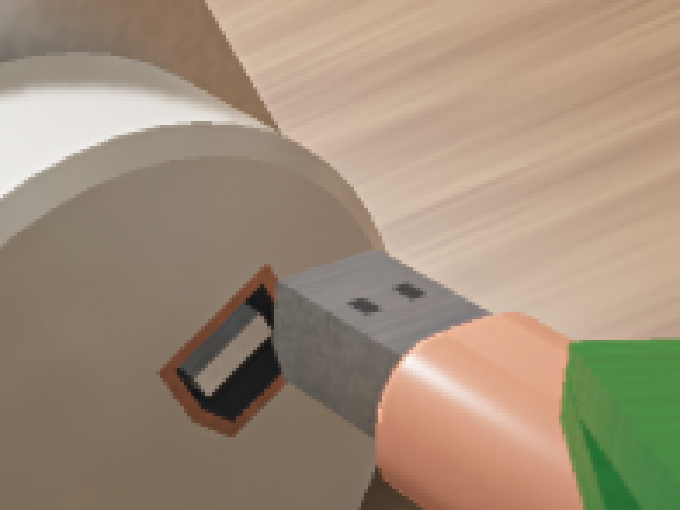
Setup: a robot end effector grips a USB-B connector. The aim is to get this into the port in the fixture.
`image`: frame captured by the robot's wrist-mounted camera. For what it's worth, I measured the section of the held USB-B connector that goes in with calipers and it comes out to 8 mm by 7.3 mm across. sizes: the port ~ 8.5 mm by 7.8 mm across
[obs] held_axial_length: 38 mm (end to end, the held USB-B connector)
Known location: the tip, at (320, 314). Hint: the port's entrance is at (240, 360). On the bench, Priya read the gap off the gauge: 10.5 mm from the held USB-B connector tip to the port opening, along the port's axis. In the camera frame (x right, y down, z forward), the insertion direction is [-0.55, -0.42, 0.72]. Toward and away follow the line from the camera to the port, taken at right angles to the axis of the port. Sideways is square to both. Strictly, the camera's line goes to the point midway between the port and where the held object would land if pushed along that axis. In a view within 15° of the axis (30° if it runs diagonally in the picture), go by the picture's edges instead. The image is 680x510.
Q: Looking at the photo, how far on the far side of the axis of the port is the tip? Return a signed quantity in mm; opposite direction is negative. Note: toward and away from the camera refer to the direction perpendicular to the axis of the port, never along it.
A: -7.9

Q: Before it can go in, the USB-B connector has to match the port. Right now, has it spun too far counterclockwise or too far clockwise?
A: clockwise

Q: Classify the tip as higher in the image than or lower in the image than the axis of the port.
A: higher

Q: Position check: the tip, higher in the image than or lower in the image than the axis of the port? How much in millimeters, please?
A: higher, 5.3 mm

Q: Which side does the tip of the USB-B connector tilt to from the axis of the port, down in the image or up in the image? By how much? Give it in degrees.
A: 0°
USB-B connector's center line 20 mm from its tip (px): (553, 458)
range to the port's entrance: 15.0 cm
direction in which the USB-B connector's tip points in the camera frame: [-0.56, -0.42, 0.72]
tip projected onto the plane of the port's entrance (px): (217, 249)
